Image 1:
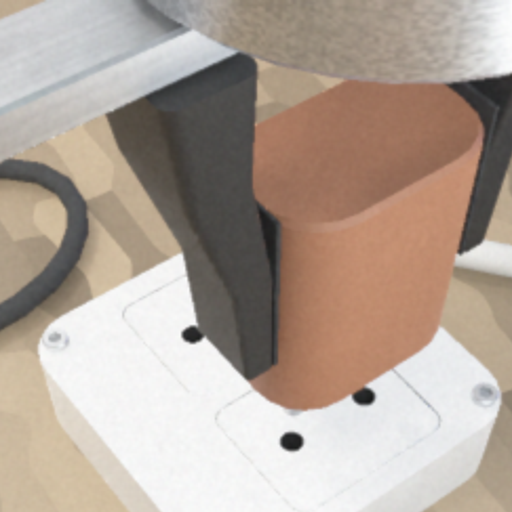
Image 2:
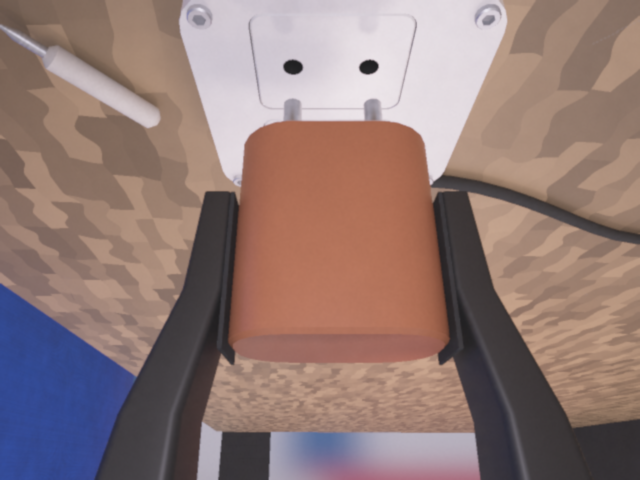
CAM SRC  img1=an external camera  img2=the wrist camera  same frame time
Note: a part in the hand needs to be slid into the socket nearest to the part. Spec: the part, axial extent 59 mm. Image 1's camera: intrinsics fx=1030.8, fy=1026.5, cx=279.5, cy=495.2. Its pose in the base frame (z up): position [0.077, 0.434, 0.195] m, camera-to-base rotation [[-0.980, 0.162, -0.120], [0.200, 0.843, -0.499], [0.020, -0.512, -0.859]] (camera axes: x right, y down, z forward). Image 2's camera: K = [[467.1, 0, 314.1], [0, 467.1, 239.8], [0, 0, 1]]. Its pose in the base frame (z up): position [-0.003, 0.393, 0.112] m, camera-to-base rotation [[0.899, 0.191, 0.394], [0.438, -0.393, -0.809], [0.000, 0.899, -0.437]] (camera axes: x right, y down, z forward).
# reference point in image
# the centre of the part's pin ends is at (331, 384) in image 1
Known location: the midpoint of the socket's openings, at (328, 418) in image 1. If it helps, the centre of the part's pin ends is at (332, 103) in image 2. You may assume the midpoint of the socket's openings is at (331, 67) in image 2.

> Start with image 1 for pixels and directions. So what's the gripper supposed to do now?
It's lined up and straight, so guide it straight in.

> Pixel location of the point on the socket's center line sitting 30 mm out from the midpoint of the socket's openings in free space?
(338, 323)

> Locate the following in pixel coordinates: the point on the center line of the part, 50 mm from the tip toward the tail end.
(352, 188)

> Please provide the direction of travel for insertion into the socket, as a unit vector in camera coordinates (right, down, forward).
[-0.02, 0.51, 0.86]

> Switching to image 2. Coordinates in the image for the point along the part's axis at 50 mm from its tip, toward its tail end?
(336, 303)

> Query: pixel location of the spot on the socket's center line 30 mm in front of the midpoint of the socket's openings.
(333, 166)

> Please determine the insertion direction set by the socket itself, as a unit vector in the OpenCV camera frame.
[0.00, -0.90, 0.44]

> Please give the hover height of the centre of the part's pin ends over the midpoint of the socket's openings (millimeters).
11.8 mm

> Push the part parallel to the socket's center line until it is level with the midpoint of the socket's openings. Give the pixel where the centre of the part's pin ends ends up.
(331, 66)

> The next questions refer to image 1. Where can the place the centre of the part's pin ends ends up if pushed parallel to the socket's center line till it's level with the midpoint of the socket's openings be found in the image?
(327, 419)
